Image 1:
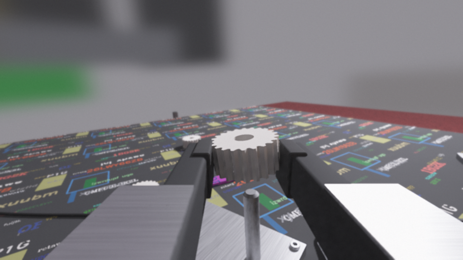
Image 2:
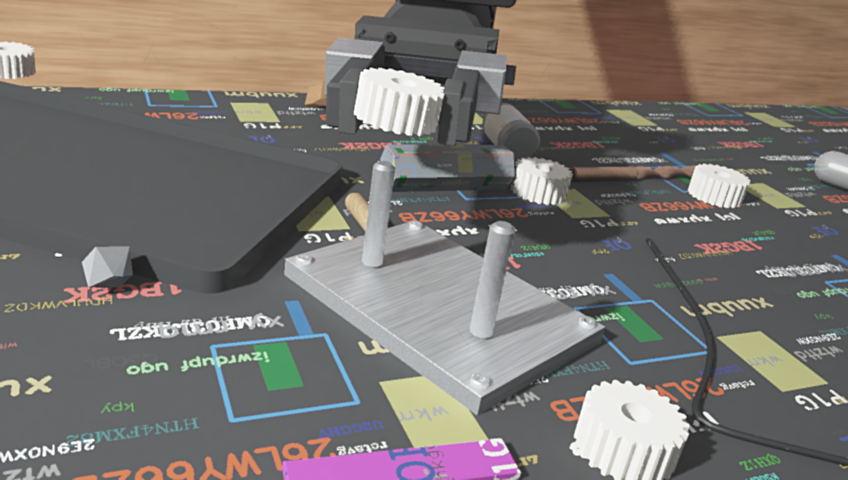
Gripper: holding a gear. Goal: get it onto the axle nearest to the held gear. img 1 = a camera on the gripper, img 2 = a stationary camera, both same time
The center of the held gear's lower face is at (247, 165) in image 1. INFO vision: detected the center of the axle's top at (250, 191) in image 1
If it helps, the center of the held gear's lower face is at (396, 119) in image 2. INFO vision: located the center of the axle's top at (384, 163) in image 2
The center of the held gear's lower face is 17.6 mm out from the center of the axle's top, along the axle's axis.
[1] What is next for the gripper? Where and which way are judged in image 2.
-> Swing the gear's rear end 4° left, pivoting on its lower end. Shift the gear 2.2 mm left and 3.7 mm closer to the camera. Then guide it straight on.
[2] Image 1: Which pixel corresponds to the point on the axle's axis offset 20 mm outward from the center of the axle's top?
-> (249, 158)
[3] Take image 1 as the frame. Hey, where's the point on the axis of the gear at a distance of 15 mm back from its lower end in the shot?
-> (243, 138)
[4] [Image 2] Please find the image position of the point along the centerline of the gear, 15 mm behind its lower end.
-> (403, 83)
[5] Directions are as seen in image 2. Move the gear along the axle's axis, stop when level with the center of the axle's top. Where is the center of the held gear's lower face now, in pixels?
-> (390, 160)
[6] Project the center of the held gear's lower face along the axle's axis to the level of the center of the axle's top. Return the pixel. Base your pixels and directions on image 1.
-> (248, 195)
